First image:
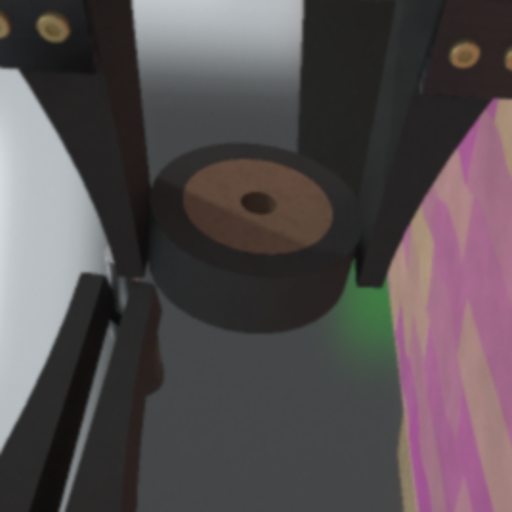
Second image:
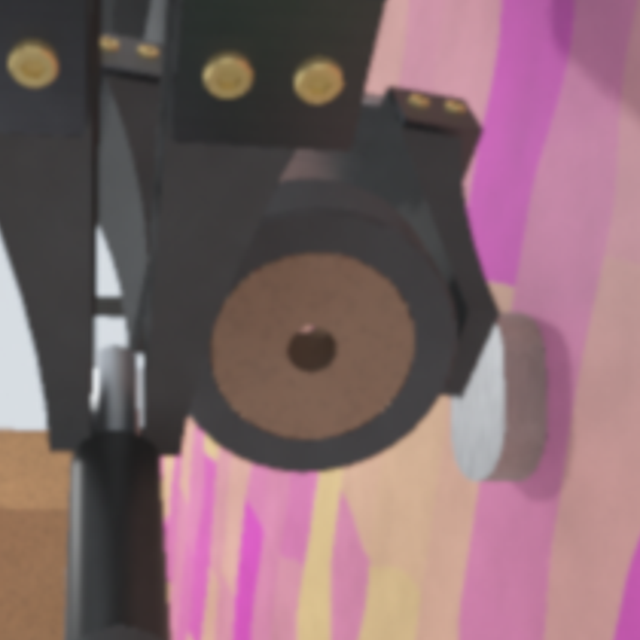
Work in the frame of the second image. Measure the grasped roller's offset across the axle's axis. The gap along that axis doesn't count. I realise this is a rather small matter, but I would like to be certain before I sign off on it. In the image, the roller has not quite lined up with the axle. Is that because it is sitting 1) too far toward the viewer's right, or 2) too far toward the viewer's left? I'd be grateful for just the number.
1
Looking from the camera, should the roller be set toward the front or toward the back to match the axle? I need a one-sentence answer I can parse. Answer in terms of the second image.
It should be set toward the front.
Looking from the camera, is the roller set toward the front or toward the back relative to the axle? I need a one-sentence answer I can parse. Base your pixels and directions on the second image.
It is set toward the back.
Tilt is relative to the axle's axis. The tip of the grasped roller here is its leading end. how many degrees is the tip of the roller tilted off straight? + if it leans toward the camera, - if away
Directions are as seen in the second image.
+12°
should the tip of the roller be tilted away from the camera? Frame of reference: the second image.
yes
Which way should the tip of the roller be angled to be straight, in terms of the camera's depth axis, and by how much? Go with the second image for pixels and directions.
Away from the camera, 12°
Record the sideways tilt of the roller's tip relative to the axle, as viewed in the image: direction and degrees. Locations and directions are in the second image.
Left, 2°
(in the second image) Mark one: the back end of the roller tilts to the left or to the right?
right
